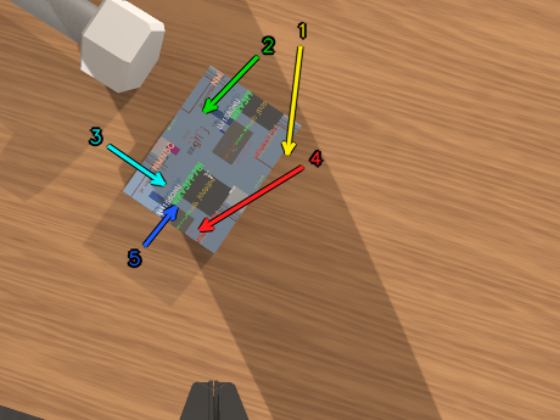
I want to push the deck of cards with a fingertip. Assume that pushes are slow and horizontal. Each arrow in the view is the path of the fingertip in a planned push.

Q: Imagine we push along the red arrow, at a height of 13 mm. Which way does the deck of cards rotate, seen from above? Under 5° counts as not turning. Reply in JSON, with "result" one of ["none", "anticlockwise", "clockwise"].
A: {"result": "clockwise"}
